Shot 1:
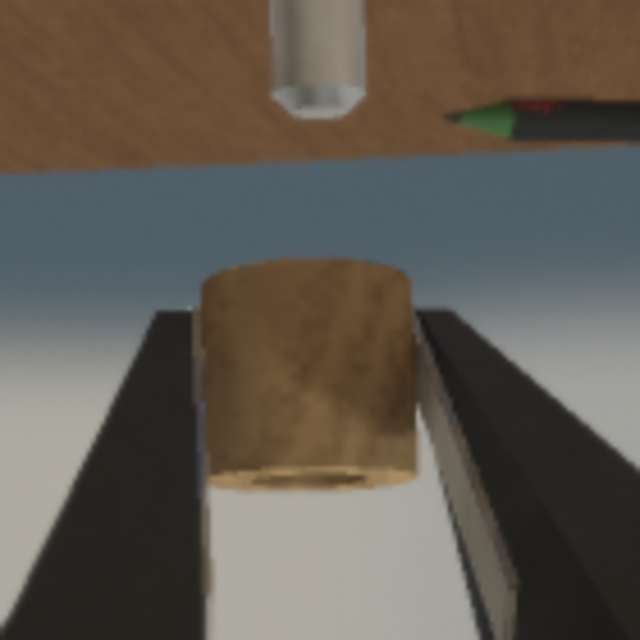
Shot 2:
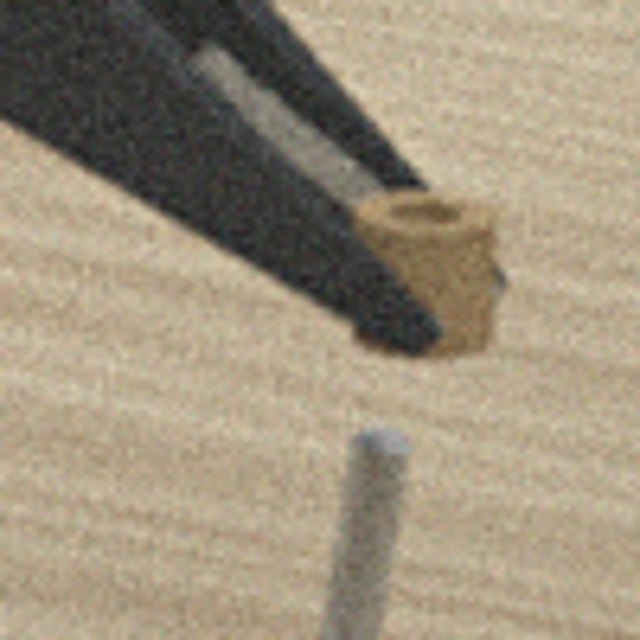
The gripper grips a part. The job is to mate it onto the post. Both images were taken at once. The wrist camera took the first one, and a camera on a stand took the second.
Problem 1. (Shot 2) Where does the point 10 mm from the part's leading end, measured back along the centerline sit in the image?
(425, 251)

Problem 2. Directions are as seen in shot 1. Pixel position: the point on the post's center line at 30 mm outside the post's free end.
(323, 538)

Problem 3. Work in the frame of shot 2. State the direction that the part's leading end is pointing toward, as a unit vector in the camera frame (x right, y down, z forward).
[0.01, 0.96, 0.29]

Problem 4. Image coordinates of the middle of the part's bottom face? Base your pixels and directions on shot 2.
(422, 340)

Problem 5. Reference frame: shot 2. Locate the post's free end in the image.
(383, 431)

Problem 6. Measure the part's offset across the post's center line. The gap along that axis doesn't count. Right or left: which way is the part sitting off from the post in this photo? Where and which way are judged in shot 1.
left

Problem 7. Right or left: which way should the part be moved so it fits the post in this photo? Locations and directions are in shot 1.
right

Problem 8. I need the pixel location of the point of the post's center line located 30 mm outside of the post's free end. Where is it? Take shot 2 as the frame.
(424, 172)

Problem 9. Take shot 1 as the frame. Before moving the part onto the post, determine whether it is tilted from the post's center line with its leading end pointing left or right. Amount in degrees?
0.8° left

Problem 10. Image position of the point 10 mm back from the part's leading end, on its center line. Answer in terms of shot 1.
(308, 420)

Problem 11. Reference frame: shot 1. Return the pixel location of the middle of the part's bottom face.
(306, 282)

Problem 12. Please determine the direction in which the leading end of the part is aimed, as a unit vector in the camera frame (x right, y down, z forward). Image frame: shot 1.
[0.00, -0.95, 0.32]

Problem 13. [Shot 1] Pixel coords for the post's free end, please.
(319, 113)

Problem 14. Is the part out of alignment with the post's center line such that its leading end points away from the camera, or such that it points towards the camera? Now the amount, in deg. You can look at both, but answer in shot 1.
7.3° away

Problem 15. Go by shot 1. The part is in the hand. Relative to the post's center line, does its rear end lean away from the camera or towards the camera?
Towards

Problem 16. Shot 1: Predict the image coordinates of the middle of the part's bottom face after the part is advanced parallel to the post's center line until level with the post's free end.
(303, 121)

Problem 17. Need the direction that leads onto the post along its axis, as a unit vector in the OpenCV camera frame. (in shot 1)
[0.00, -0.98, 0.20]

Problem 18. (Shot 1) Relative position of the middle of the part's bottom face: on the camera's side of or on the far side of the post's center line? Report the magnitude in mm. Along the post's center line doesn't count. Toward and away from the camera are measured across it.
3.0 mm to the far side

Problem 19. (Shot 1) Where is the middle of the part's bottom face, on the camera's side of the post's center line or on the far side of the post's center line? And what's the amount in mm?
3.0 mm to the far side

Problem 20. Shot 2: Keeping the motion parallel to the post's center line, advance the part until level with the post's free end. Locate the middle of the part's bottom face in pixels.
(406, 441)

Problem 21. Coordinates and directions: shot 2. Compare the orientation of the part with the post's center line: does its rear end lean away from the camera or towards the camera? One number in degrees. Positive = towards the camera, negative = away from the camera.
-2.6

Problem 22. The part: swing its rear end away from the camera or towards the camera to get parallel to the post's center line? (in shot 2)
Towards
